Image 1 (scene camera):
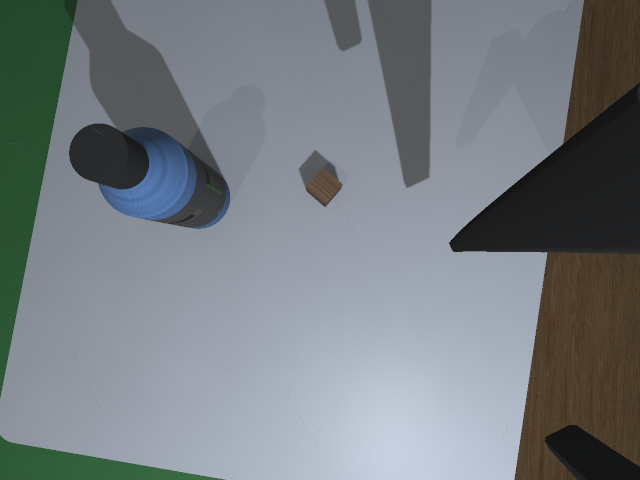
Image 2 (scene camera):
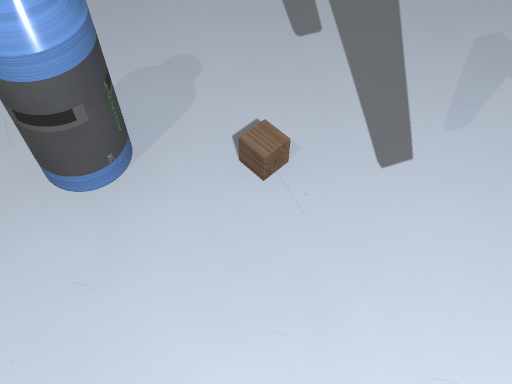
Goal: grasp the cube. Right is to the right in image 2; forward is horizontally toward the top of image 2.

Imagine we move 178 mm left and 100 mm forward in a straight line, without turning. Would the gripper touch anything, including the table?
No
